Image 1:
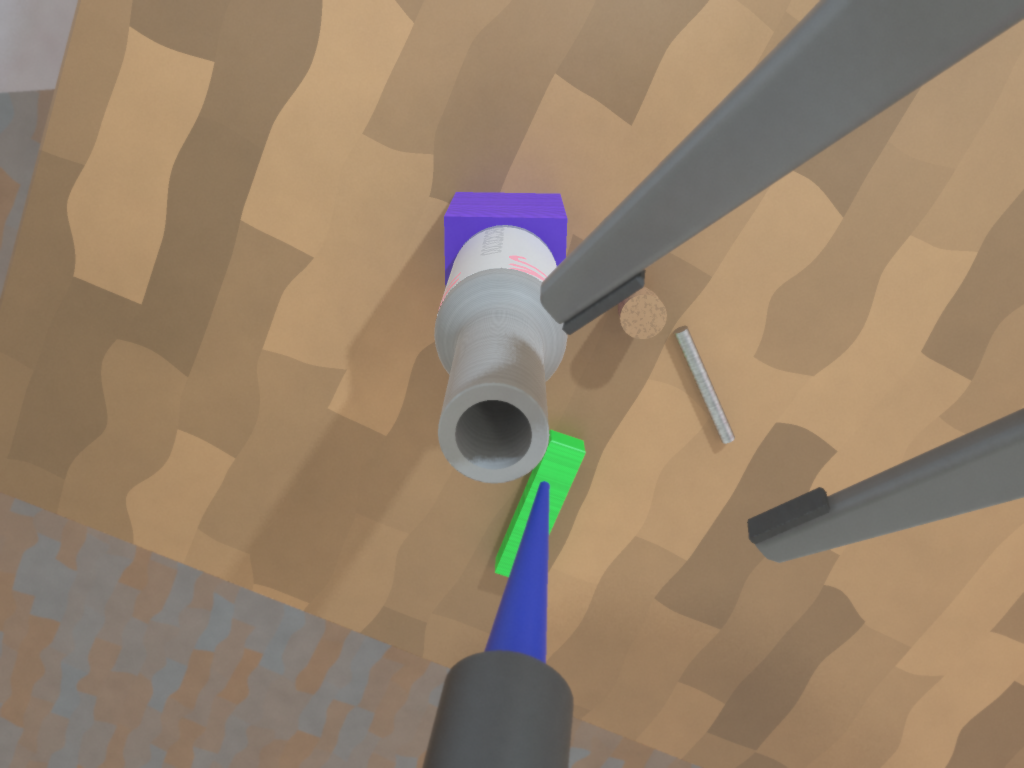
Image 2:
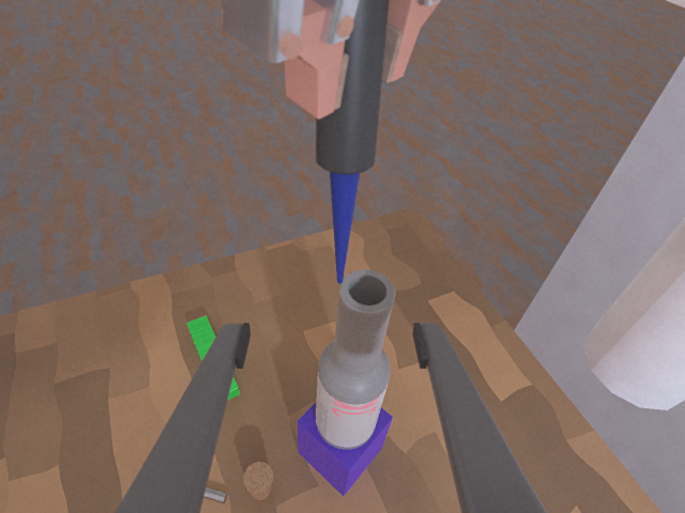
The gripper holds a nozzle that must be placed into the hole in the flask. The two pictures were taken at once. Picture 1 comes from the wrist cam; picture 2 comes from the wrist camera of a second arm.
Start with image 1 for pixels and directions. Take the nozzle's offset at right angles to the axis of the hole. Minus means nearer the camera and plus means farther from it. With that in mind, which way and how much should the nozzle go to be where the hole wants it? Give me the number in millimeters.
-6.5 mm

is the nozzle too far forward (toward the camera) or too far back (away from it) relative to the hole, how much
too far back, 6.5 mm

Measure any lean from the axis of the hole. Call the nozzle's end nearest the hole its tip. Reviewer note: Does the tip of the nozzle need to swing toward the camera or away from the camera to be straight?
The tip needs to swing 8° away from the camera.

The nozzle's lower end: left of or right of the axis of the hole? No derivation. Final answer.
right
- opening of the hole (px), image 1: (493, 435)
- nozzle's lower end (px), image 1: (544, 485)
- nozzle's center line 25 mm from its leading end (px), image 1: (528, 577)
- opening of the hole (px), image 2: (367, 289)
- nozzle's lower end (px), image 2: (339, 281)
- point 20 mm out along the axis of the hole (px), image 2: (373, 255)
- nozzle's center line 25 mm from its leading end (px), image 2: (342, 224)
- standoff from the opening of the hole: 8.2 mm
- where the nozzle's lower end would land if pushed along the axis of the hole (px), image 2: (338, 295)
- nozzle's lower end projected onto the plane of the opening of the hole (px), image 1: (543, 465)

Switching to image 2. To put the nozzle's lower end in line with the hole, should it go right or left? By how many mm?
10.8 mm right

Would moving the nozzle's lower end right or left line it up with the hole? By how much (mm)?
10.8 mm right
